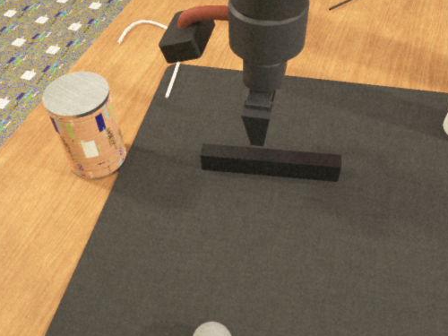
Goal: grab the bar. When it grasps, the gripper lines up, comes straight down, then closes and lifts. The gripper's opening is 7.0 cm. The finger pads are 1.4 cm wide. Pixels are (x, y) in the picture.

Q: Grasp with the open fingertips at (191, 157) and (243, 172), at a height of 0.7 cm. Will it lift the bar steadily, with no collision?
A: No
